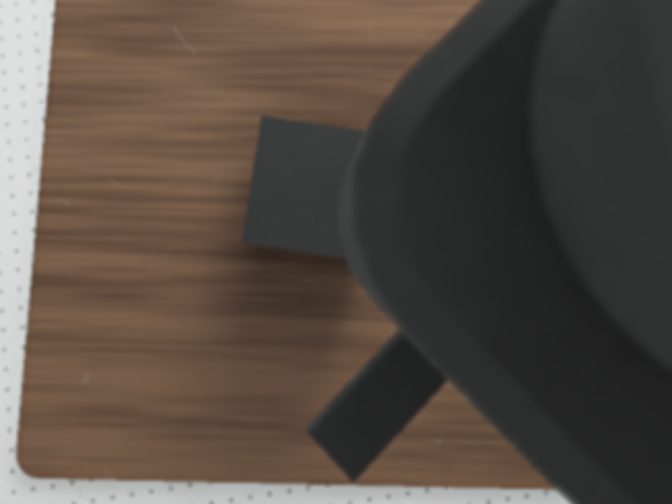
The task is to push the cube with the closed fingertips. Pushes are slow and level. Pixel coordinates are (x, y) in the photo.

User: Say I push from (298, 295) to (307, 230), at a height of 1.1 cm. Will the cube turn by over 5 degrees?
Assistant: No

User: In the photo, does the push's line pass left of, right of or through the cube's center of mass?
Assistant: Through it

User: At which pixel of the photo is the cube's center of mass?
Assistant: (313, 190)

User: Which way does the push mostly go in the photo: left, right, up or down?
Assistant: up
